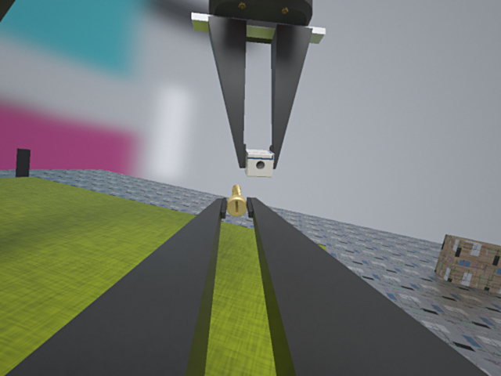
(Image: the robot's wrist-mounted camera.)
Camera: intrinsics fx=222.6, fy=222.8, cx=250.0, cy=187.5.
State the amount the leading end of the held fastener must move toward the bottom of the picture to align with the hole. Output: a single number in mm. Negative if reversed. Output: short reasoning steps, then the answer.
Tip at (236, 188), hole at (260, 165)
Gap along the axis ≈ 20.4 mm
Pushed straight in, it lands at (235, 180)
Its miss has a component of 14.9 px toward the bottom of the picture
Scale that way ≈ 1.24 px/mm
Offset = 14.9 / 1.24 = 12.0 mm
Answer: -12.0
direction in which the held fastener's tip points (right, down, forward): [-0.07, -0.30, 0.95]
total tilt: 2°
